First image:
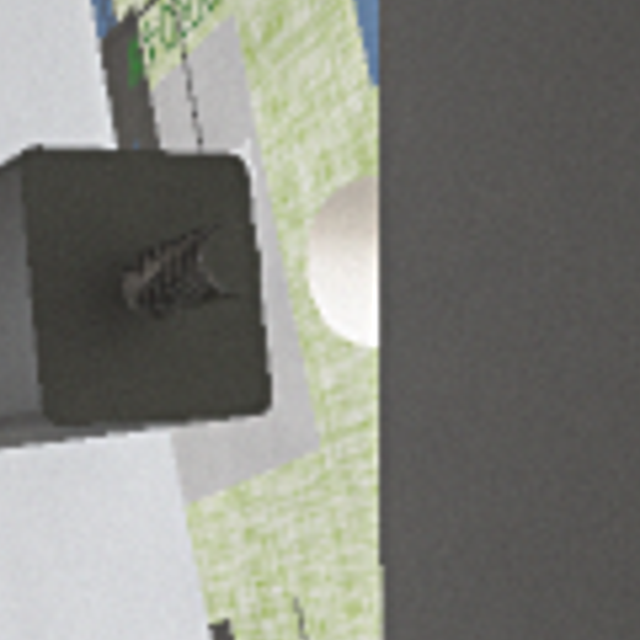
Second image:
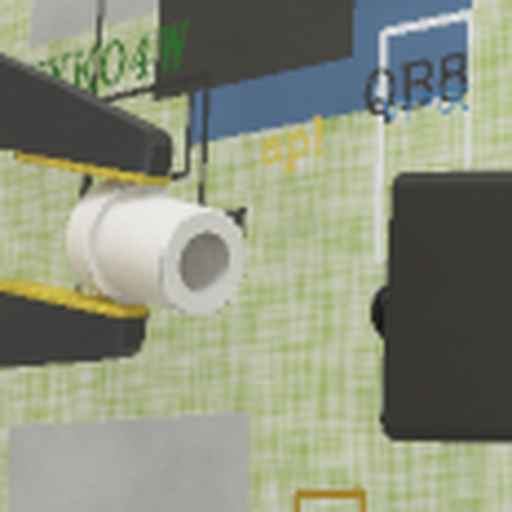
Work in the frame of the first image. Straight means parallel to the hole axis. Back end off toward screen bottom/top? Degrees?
Toward screen bottom, 10°

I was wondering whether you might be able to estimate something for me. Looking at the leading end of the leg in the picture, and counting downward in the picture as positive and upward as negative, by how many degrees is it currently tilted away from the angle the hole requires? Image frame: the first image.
-10°

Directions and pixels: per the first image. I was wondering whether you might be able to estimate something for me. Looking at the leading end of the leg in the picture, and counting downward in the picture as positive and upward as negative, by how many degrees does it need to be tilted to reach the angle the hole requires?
+10°

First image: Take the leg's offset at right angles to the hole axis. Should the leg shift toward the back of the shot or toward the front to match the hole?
Toward the front

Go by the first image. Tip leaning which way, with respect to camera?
Away from the camera.

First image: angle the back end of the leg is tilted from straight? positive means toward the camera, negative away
+2°
